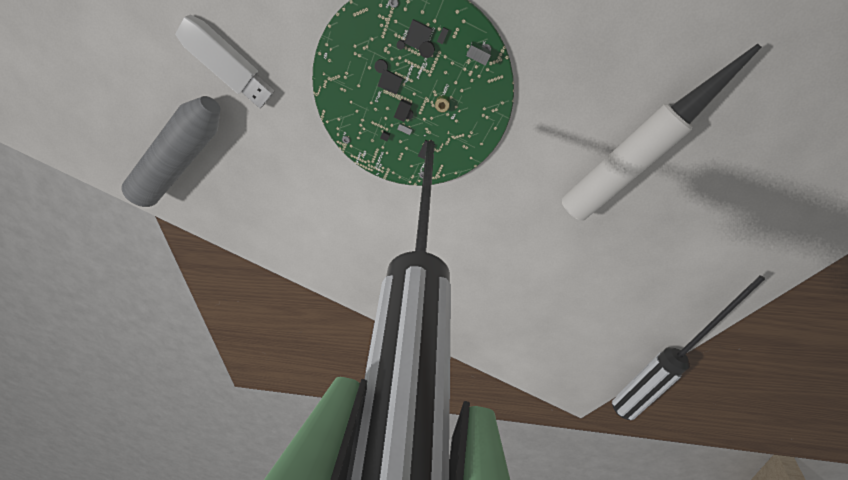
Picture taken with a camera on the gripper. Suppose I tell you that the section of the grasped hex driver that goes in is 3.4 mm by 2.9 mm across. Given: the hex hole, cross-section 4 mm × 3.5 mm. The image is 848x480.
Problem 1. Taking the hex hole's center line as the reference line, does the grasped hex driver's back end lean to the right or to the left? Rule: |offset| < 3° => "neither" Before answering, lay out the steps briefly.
Leading end at (430, 143)
50 mm back along its center line: (423, 215)
If it were straight, that would be at (410, 210)
The difference has a component of 14.9 px to the right
At about 3.11 px/mm, that's 14.9 / 3.11 = 4.8 mm
Its back end leans asin(4.8 / 50) = 6° that way, so its leading end points to the left
Answer: Right
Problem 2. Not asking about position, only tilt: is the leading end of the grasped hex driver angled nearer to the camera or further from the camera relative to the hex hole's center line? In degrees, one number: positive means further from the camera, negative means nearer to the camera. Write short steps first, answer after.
Leading end at (430, 143)
50 mm back along its center line: (423, 215)
If it were straight, that would be at (410, 210)
The difference has a component of 2.0 px further from the camera
At about 2.55 px/mm, that's 2.0 / 2.55 = 0.8 mm
Its back end leans asin(0.8 / 50) = 1° that way, so its leading end points nearer to the camera
Answer: -1
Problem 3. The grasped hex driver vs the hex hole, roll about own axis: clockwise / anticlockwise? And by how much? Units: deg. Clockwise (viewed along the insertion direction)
Unclear from this view: probably between 4° clockwise and 31° anticlockwise. A closer look or another angle would help.
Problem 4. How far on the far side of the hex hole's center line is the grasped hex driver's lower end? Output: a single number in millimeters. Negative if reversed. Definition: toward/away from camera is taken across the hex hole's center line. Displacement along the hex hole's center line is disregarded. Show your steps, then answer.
Leading end at (430, 143), hex hole at (441, 105)
Gap along the axis ≈ 43.7 mm
Pushed straight in, it lands at (442, 104)
Its miss has a component of 1.4 px nearer to the camera
Scale that way ≈ 2.0 px/mm
Offset = 1.4 / 2.0 = 0.7 mm
Answer: -0.7
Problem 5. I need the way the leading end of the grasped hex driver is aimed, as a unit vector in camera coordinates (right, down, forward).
[0.07, -0.64, 0.77]
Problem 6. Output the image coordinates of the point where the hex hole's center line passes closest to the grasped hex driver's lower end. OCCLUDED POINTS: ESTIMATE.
(430, 144)
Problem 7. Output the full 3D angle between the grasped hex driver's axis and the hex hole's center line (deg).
6°
